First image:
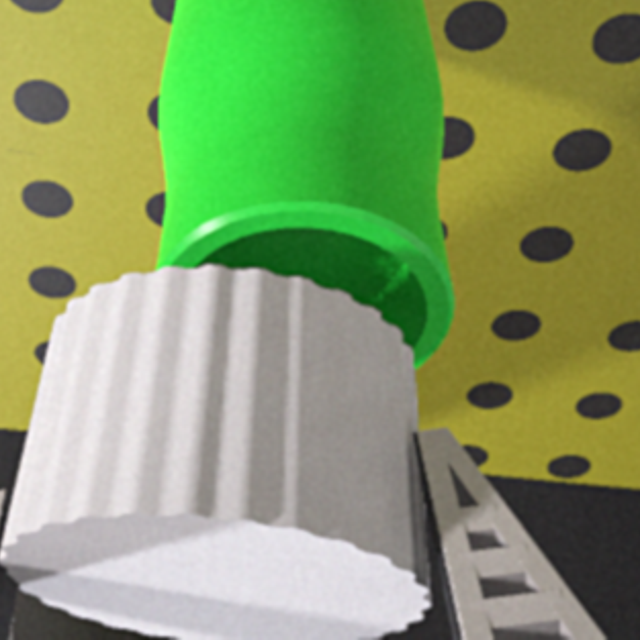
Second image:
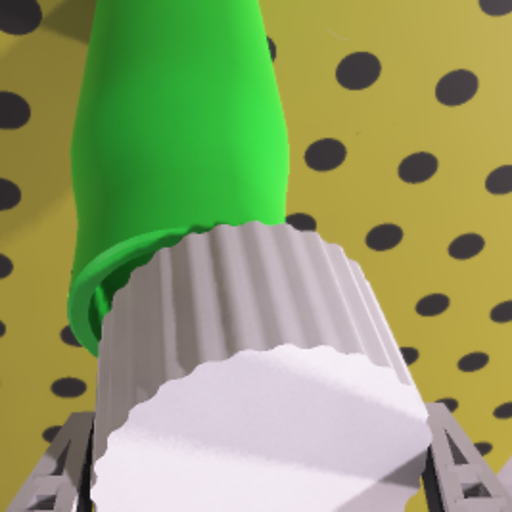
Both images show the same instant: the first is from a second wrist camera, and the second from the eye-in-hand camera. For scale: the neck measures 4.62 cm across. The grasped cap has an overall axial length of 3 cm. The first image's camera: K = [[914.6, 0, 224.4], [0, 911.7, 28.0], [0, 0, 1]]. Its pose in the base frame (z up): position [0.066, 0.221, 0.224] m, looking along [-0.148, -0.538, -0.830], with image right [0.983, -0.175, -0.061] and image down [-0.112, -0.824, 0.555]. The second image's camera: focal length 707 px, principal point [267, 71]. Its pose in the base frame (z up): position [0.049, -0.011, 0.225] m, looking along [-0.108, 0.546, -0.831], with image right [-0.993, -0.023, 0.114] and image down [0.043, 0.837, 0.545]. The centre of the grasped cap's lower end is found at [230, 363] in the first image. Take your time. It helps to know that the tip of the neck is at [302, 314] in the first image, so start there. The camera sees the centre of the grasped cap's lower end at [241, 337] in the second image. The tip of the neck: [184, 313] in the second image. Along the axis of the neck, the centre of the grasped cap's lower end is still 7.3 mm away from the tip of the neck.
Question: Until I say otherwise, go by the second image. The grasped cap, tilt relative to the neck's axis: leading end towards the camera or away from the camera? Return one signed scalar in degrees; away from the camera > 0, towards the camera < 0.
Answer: 10

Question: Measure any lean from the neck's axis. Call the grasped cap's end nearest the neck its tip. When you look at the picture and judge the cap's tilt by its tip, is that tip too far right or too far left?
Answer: The tip is too far left.

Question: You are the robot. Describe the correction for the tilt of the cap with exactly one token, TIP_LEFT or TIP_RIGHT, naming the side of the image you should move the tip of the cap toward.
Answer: TIP_RIGHT

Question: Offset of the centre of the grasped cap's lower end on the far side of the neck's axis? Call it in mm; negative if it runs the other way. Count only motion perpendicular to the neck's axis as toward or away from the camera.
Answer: -1

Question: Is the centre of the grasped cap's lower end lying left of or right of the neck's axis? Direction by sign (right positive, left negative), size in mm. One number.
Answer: 11

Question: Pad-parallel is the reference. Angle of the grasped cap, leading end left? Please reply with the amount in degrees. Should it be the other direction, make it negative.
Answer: 8

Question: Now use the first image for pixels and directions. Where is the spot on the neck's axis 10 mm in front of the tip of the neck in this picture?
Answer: [302, 371]

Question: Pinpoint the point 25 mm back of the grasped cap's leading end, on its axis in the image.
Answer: [215, 547]

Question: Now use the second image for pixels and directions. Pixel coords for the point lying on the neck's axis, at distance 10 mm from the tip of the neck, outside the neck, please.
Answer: [185, 357]

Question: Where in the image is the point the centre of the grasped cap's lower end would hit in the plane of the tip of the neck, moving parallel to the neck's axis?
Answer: [238, 306]

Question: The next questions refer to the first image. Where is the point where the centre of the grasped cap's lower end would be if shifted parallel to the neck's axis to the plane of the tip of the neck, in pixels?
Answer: [233, 322]

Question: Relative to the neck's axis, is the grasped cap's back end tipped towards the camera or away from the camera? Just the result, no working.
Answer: away

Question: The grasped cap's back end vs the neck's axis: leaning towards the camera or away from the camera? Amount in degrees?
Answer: away, 10°
